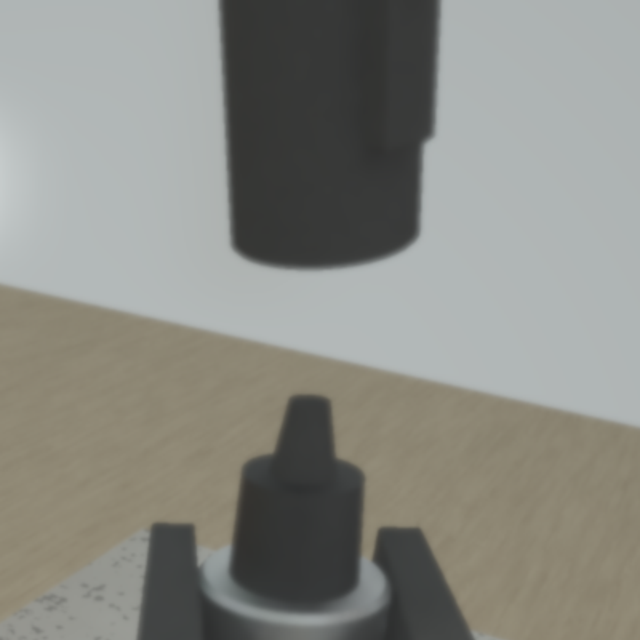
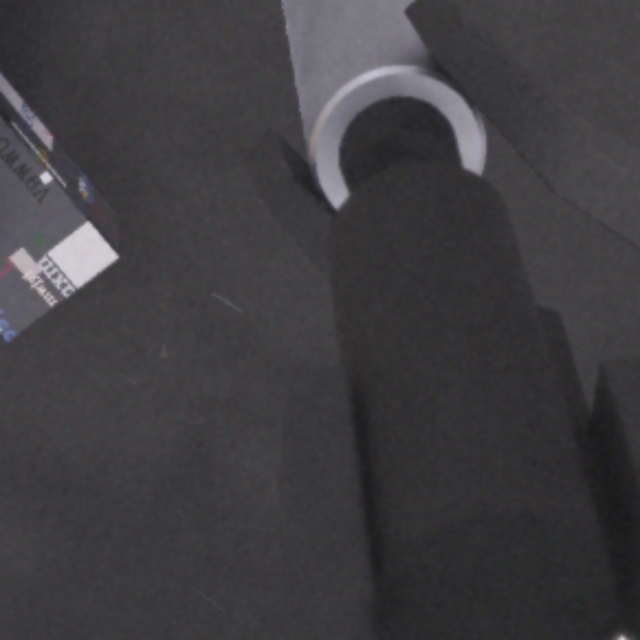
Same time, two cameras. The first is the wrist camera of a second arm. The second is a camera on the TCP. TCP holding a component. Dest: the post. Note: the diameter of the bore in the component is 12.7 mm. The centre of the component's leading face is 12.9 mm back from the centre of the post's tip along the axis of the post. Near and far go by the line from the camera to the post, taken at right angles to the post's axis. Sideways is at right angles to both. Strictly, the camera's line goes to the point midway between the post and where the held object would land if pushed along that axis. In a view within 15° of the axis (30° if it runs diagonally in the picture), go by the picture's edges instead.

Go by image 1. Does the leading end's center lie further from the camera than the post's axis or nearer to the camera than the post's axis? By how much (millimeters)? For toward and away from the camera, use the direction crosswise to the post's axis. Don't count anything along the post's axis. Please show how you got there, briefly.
Image 1: leading end at [323, 239], post at [309, 400]
Image 2: leading end at [419, 241], post at [416, 211]
Let g be the gap along the axis, d the offset away from image 1's camera, and s the offset to the right in image 1
s ≈ -0.1 mm
In image 1 it looks 13.1 mm out along the axis: 0.96 g + 0.29 d = 13.1
In image 2 it looks 2.4 mm out along the axis: 0.36 g - 0.91 d - 0.19 s = 2.4
Solving: g = 12.9 mm, d = 2.5 mm
Answer: further, 2.5 mm
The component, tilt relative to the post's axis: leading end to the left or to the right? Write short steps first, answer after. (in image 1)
Leading end at [323, 239]
10 mm back along its center line: [323, 111]
If it were straight, that would be at [336, 107]
The difference has a component of 12.5 px to the left
At about 13.08 px/mm, that's 12.5 / 13.08 = 1.0 mm
Its back end leans asin(1.0 / 10) = 6° that way, so its leading end points to the right
Answer: right
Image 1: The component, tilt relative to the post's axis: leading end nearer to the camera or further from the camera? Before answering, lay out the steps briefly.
If it were straight, the component would be seen about 81° from end-on
It's seen about 72° from end-on
Its back end leans 81 - 72 = 9° nearer to the camera, so its leading end points further from the camera
Answer: further
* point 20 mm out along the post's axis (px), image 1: [333, 150]
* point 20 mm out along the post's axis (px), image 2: [445, 297]
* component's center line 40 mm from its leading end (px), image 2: [484, 573]
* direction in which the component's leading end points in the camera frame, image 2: [0.00, -0.64, 0.77]
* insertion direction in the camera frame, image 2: [0.01, -0.49, 0.87]
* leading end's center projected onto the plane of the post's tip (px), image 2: [402, 190]
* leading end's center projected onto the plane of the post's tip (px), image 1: [309, 392]
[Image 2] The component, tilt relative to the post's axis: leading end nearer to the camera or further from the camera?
nearer
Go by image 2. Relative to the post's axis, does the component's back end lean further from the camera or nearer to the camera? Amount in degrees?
further, 10°
